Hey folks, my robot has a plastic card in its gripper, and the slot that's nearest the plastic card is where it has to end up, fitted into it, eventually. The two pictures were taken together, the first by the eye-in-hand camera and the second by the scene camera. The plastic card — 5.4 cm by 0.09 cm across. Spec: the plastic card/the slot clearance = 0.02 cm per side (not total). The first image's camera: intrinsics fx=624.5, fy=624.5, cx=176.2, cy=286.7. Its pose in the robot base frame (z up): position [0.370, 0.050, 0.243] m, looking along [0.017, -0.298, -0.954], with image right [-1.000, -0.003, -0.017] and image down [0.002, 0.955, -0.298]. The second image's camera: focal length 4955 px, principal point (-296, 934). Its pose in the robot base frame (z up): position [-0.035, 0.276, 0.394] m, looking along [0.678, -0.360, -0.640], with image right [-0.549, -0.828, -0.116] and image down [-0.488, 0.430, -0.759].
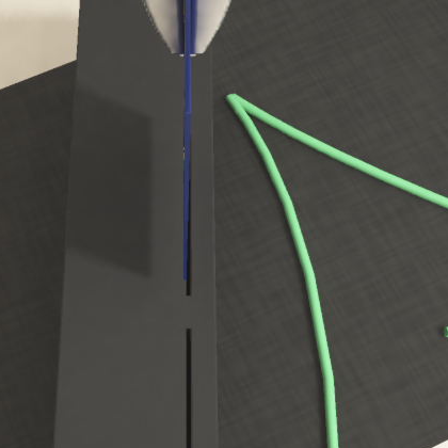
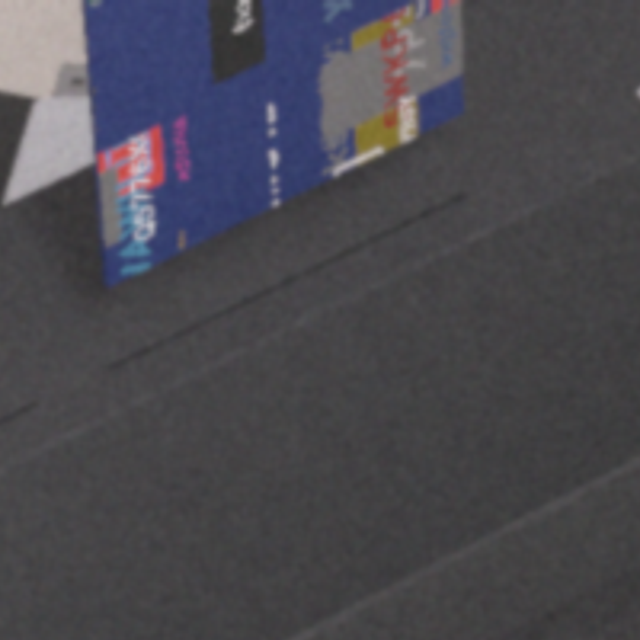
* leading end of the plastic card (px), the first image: (184, 193)
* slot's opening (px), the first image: (188, 211)
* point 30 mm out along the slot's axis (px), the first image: (188, 165)
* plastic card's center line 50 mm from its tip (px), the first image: (186, 96)
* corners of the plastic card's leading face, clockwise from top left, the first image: (183, 118), (186, 118), (186, 275), (183, 275)
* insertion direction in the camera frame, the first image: [0.02, 0.30, 0.95]
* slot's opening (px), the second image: (287, 278)
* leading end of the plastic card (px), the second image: (286, 198)
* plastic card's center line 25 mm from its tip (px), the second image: (277, 16)
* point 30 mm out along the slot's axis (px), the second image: (276, 62)
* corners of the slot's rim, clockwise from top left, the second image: (110, 361), (451, 194), (458, 199), (117, 365)
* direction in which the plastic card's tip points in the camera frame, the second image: [0.12, 0.75, 0.65]
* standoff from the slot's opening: 10.3 mm
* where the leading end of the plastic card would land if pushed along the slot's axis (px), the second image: (290, 271)
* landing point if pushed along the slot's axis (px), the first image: (184, 208)

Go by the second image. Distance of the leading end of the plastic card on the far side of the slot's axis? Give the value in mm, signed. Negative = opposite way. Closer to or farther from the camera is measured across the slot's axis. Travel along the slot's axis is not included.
+1.5

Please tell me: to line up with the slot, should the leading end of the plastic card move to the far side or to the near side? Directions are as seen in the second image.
near side

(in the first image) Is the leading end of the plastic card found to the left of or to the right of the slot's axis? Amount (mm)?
left, 1.0 mm

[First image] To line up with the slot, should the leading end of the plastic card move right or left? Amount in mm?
right, 1.0 mm
